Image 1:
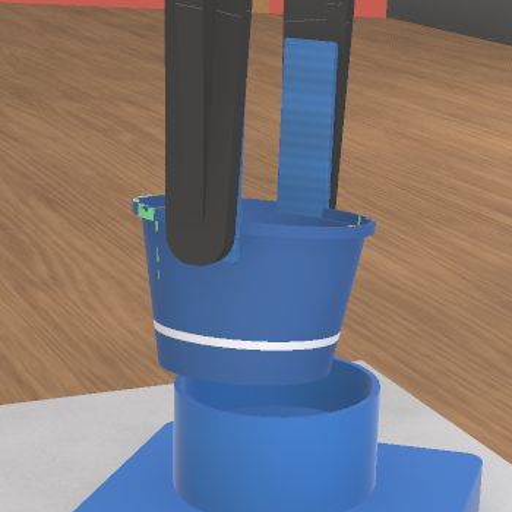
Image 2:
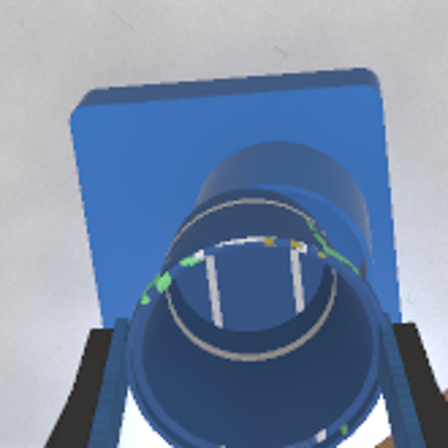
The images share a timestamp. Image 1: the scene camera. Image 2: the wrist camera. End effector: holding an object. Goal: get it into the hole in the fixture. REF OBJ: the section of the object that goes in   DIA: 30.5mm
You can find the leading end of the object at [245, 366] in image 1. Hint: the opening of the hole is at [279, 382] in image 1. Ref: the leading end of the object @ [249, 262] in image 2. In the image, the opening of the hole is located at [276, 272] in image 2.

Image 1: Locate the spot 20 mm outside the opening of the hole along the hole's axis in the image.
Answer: [281, 280]

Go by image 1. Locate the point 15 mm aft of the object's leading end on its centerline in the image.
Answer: [251, 285]

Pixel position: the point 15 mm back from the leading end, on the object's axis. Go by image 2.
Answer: [253, 308]

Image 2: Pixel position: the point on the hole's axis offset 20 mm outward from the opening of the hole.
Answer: [270, 335]

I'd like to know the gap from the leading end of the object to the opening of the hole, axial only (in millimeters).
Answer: 4.2

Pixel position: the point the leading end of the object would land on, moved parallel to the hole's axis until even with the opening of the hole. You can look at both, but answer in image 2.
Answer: [250, 250]

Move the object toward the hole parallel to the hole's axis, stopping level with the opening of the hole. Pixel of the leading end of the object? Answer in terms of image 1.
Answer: [244, 387]

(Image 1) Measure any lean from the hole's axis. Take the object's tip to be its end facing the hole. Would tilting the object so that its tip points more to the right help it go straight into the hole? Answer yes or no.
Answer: yes

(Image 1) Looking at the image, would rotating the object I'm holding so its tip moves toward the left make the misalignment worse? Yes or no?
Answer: Yes

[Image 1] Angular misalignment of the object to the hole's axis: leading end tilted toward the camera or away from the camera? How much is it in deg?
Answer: 7° toward

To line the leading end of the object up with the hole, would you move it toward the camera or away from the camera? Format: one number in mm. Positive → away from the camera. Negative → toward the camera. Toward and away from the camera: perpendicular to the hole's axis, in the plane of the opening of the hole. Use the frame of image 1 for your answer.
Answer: +2.8

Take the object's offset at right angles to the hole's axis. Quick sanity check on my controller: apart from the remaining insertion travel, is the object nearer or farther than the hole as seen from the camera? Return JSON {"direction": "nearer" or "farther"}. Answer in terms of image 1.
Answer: {"direction": "nearer"}

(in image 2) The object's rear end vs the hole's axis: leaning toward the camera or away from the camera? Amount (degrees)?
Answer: 1° toward

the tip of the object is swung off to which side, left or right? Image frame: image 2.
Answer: left

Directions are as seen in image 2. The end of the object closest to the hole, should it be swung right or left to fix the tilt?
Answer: It should be swung right.
